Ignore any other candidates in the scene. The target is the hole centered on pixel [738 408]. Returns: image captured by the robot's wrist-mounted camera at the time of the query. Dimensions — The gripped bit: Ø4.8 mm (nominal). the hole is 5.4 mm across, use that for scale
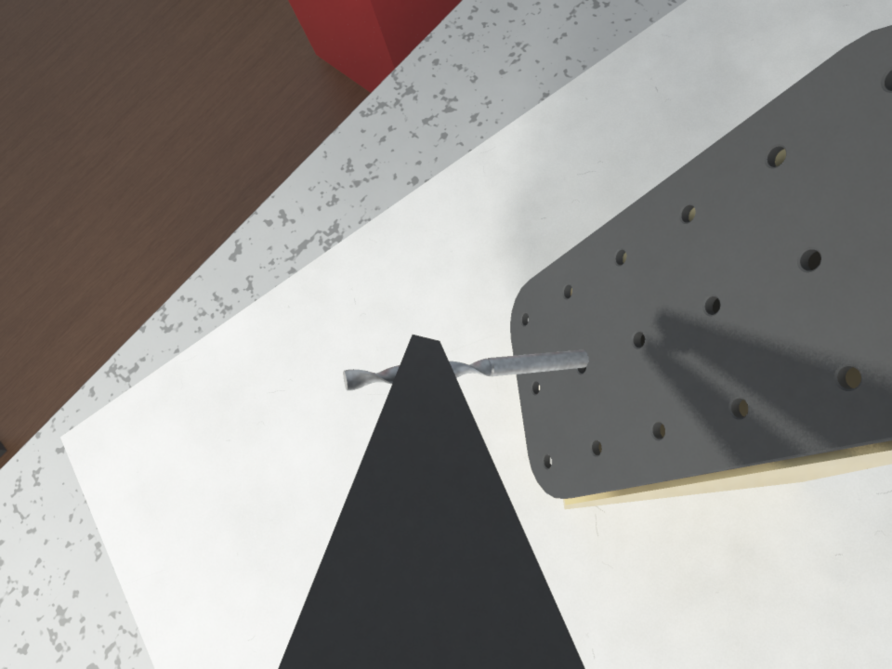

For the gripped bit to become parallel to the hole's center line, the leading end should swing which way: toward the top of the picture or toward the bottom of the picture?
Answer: Down

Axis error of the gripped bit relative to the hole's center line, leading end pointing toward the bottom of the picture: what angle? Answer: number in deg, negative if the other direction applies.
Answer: -6

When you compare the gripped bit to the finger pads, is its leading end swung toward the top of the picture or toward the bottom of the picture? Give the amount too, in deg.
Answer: Up, 6°

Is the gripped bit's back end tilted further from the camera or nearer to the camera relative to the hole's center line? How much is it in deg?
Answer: Further, 1°

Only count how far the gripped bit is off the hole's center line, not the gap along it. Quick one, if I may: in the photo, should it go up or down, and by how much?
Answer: Down, 12.4 mm

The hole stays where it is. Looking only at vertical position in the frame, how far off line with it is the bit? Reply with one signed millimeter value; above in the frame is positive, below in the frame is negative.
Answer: +12.4 mm

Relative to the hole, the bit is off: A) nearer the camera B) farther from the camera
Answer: B

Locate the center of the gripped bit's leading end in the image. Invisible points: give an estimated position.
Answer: [584, 358]

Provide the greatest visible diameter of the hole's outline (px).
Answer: 20 px

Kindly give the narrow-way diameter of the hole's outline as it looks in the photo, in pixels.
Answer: 17 px

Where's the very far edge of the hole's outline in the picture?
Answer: [730, 407]

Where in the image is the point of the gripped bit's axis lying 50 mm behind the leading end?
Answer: [411, 374]

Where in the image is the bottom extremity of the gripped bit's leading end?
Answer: [584, 365]

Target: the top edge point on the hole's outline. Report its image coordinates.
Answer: [738, 398]

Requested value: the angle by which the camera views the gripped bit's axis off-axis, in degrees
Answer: 52°

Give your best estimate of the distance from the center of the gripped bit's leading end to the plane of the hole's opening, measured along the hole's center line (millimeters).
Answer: 41.9 mm

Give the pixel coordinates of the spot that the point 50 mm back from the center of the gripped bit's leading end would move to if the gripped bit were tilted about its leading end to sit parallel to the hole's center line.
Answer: [412, 350]

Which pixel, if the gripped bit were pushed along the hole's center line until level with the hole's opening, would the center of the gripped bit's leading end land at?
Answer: [695, 363]
